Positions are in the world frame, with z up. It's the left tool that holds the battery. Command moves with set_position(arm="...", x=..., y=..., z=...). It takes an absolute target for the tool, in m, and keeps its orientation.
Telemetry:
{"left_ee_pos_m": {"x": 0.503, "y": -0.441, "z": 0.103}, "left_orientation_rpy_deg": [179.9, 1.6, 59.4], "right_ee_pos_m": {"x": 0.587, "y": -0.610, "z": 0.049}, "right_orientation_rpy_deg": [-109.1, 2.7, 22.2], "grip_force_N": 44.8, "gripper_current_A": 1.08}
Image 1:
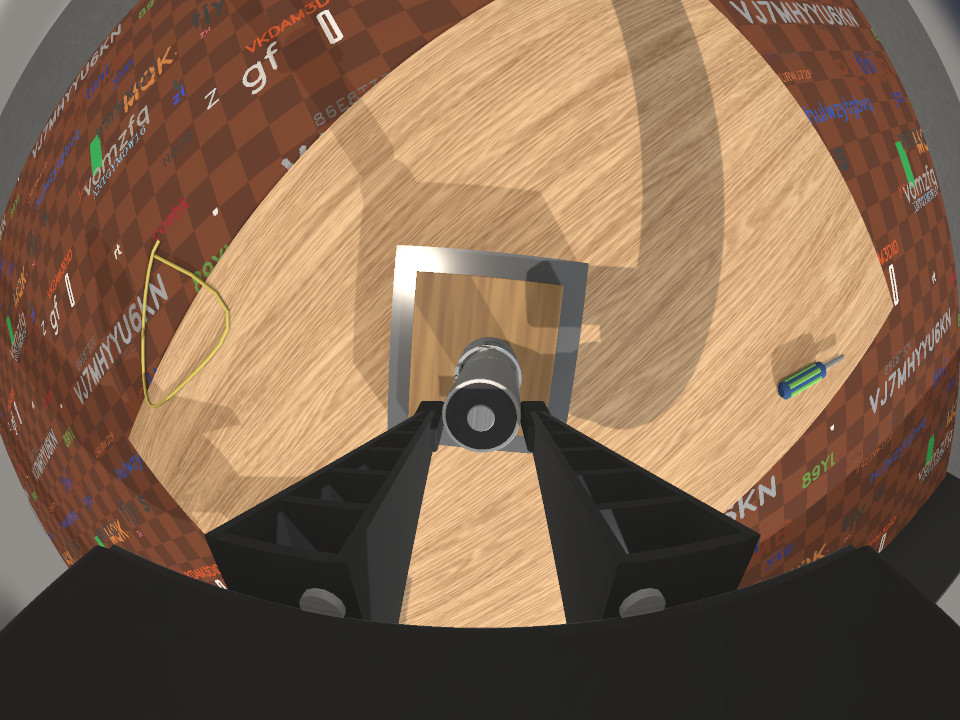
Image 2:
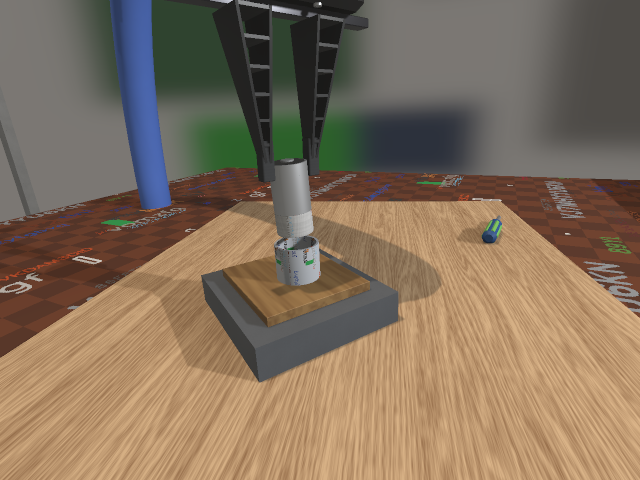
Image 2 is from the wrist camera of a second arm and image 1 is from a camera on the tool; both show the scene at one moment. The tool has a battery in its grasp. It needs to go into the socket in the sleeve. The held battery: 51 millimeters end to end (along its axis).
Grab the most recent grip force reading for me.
44.8 N
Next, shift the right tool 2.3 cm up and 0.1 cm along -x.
set_position(arm="right", x=0.586, y=-0.610, z=0.072)
